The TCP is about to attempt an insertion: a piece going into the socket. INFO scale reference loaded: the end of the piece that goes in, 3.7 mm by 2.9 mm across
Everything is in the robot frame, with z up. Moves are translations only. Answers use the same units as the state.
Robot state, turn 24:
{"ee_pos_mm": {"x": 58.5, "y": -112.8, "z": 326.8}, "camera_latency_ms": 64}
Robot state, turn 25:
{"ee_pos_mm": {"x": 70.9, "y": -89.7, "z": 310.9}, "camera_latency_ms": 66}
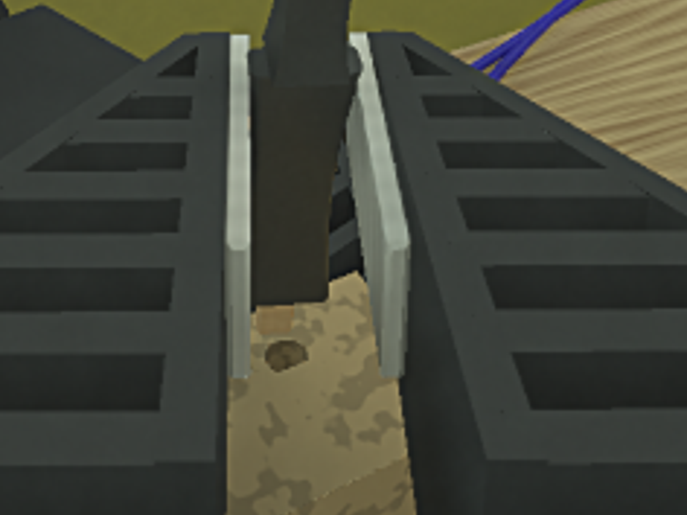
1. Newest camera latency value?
66 ms
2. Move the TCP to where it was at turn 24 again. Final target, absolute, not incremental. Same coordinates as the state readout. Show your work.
Now at {"x": 70.9, "y": -89.7, "z": 310.9}
Move by {"x": -12.4, "y": -23.1, "z": 15.9}
x: 70.9 - 12.4 = 58.5
y: -89.7 - 23.1 = -112.8
z: 310.9 + 15.9 = 326.8
Answer: {"x": 58.5, "y": -112.8, "z": 326.8}
